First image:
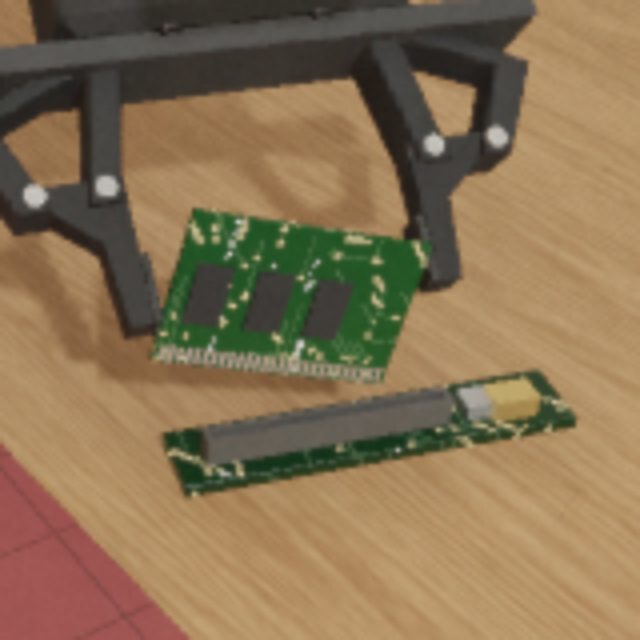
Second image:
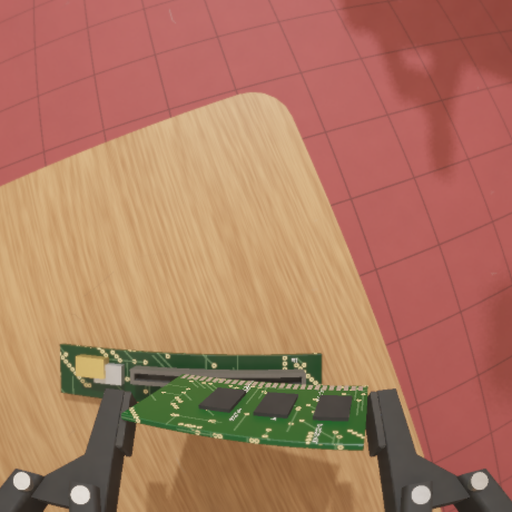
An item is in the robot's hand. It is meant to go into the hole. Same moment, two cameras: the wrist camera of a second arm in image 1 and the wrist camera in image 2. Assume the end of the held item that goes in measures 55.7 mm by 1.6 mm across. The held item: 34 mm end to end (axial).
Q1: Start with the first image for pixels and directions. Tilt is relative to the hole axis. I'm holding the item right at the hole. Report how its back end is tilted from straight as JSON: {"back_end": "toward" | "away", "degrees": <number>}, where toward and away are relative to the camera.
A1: {"back_end": "away", "degrees": 14.3}
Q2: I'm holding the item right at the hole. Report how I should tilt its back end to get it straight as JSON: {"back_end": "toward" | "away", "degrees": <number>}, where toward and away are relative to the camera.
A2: {"back_end": "toward", "degrees": 14.3}
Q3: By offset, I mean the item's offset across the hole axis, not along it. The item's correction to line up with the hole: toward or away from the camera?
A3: Away
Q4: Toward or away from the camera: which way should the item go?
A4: Away from the camera
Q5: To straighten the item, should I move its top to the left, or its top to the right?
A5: Top to the left
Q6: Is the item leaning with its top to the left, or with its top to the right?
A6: Top to the right
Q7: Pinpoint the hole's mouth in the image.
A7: (329, 414)
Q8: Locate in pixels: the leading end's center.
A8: (268, 371)
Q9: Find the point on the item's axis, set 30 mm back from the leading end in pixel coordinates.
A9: (310, 246)
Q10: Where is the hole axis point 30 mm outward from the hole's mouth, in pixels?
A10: (342, 307)
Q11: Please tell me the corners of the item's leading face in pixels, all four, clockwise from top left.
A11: (151, 357), (374, 381), (377, 384), (154, 361)
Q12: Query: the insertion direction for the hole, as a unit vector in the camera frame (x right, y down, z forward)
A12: [-0.02, 0.79, 0.61]
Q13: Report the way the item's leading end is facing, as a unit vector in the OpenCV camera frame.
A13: [-0.26, 0.87, 0.41]
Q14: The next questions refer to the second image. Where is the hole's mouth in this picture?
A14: (216, 381)
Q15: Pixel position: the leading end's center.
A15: (270, 384)
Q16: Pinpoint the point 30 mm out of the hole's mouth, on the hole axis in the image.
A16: (207, 404)
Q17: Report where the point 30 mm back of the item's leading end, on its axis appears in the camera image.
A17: (237, 429)
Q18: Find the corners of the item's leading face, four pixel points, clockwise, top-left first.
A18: (185, 373), (365, 385), (365, 390), (185, 378)
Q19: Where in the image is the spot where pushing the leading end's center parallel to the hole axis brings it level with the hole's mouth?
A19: (268, 373)
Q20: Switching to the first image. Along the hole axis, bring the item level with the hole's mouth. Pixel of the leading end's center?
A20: (263, 434)
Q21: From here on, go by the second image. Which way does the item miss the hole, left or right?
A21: right
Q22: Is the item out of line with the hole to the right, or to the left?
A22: right
